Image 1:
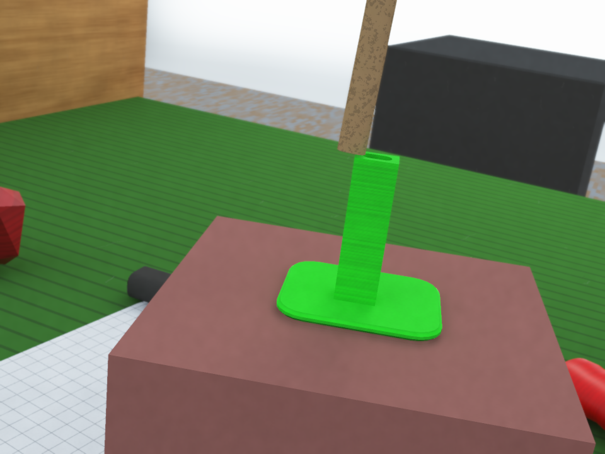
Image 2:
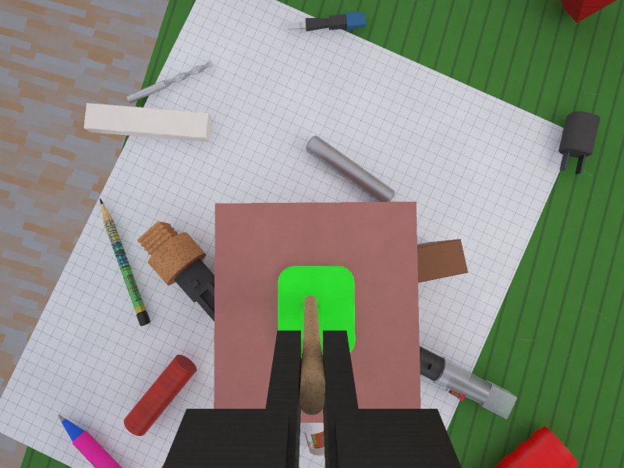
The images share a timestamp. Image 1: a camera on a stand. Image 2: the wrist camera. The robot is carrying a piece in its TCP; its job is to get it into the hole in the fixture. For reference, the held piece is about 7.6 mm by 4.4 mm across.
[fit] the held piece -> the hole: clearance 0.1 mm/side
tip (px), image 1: (351, 151)
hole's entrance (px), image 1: (377, 157)
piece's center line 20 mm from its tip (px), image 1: (366, 76)
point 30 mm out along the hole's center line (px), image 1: (395, 41)
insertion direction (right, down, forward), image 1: [-0.12, 0.93, 0.34]
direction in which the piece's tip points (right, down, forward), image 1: [-0.17, 0.93, 0.33]
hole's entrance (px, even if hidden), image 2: (310, 322)
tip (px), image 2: (310, 304)
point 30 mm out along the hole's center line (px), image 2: (308, 339)
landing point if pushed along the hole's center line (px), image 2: (310, 304)
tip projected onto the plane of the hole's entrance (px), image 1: (351, 152)

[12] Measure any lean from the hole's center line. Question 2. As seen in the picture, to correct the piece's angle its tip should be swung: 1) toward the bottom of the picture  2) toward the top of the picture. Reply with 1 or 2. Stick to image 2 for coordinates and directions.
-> 1

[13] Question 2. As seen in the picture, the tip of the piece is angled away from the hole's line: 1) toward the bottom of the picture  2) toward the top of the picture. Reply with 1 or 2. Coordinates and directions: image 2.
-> 2

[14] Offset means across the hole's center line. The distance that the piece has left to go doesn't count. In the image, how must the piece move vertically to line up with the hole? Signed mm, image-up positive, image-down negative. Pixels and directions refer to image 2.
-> -7.1 mm

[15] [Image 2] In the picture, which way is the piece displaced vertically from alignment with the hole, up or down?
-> Up

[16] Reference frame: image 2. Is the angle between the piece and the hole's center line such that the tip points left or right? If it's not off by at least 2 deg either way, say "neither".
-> neither

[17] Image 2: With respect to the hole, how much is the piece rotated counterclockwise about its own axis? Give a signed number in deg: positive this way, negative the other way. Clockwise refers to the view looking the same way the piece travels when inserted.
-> -4

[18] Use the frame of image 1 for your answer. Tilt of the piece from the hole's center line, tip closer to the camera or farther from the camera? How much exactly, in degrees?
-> 1 deg closer
